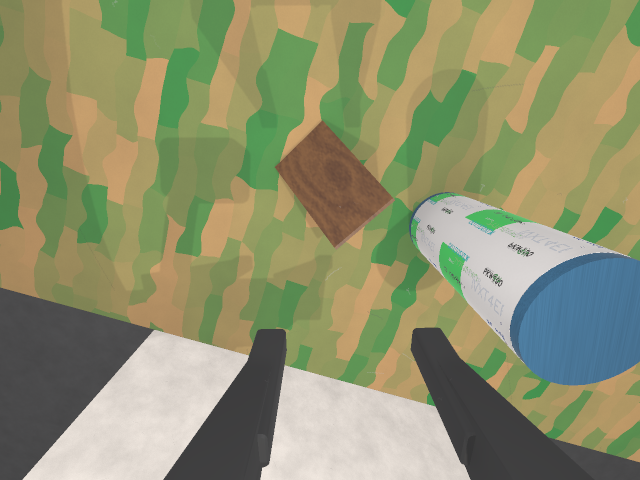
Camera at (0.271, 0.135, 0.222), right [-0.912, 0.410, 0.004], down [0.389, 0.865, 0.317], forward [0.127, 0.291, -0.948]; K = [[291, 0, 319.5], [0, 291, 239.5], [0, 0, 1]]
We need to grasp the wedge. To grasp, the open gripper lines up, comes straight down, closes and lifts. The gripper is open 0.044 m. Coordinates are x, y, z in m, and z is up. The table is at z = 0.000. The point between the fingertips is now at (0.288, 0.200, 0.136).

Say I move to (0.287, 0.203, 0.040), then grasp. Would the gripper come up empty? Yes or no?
Yes
